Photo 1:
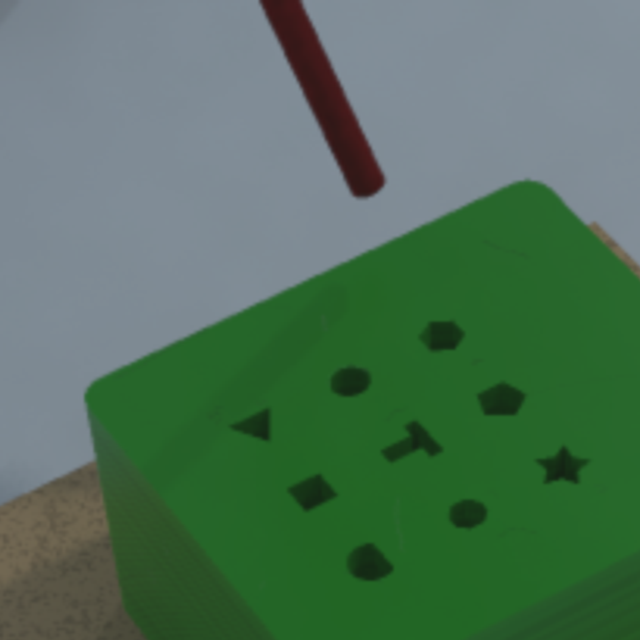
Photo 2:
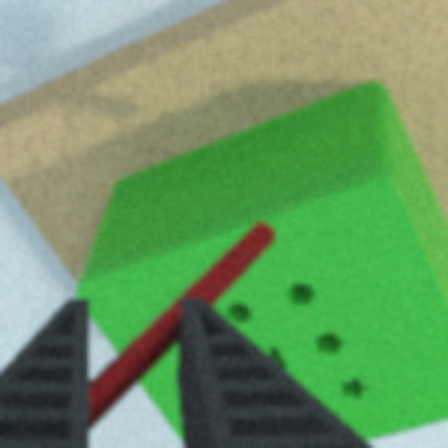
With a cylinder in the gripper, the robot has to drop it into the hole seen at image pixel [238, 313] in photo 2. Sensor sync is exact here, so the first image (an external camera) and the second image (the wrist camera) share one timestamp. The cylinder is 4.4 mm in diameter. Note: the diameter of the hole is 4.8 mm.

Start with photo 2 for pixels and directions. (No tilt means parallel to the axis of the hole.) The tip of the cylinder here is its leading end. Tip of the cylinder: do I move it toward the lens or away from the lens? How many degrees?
Toward the lens, 10.6°

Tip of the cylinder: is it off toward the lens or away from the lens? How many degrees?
Away from the lens, 10.6°

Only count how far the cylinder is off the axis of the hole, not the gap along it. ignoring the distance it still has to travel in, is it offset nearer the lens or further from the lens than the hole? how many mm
nearer the lens, 25 mm

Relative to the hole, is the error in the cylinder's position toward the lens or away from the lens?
Toward the lens

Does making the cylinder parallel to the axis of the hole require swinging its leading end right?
no
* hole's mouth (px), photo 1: [349, 380]
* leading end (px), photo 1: [369, 189]
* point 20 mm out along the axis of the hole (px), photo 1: [335, 252]
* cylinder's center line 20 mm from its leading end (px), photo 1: [303, 49]
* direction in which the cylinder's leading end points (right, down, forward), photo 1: [0.39, 0.70, 0.59]
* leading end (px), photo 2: [264, 233]
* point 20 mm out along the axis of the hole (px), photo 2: [226, 390]
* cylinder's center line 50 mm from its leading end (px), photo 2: [112, 383]
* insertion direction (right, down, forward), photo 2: [0.22, -0.57, 0.79]
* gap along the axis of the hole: 7 mm
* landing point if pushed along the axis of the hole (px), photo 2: [267, 208]
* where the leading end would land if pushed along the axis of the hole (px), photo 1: [374, 234]
